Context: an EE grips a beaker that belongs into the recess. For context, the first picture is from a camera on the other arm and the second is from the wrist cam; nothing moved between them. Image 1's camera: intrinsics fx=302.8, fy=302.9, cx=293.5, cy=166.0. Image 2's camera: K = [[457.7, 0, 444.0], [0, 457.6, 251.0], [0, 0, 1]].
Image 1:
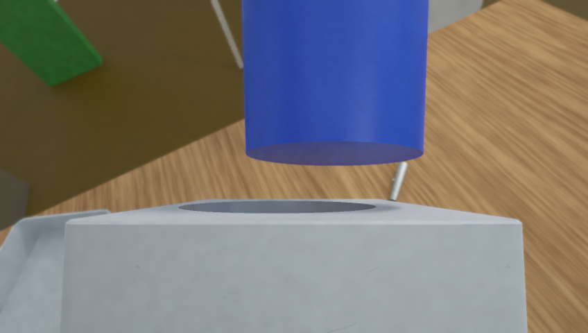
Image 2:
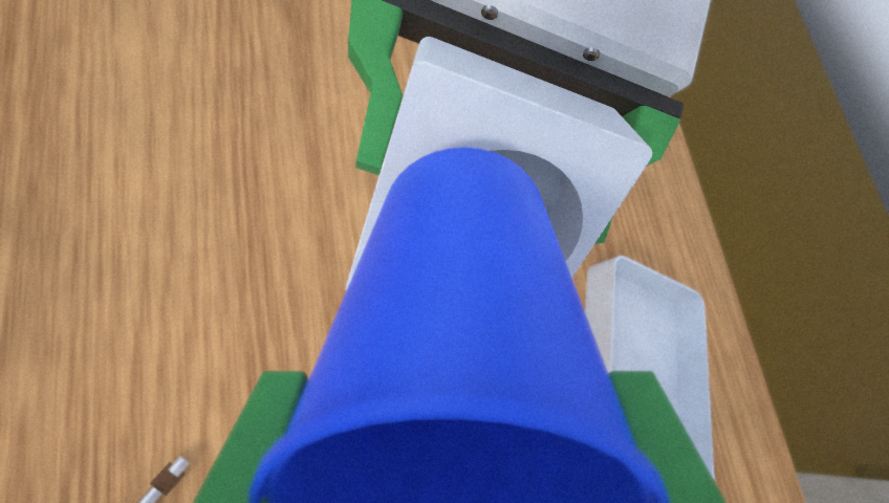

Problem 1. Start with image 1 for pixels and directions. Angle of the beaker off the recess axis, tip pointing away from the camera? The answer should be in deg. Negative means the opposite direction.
-2
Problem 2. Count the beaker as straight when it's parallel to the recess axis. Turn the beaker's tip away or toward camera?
away
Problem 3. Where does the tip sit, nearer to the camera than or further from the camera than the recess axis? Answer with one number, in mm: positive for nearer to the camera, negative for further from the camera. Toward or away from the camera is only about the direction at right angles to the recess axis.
4.9
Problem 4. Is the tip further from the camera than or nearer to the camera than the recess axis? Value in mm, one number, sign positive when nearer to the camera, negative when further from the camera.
4.9
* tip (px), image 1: [331, 156]
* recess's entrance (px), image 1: [278, 205]
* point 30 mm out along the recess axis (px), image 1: [279, 93]
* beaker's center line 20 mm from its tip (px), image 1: [331, 79]
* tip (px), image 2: [463, 222]
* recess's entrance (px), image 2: [497, 228]
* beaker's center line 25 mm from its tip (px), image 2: [461, 283]
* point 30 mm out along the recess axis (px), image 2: [507, 293]
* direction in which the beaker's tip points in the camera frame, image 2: [0.04, -0.59, 0.80]
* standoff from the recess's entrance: 12.3 mm
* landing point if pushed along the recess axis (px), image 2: [462, 200]
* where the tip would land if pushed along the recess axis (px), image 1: [331, 206]
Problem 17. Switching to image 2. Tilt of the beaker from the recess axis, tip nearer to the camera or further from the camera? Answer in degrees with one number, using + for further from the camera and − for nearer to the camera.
-1
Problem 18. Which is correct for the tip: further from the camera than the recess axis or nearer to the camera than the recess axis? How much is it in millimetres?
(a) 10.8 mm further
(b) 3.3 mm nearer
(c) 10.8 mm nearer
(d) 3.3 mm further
c
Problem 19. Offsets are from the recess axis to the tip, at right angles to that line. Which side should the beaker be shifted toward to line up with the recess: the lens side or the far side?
the far side
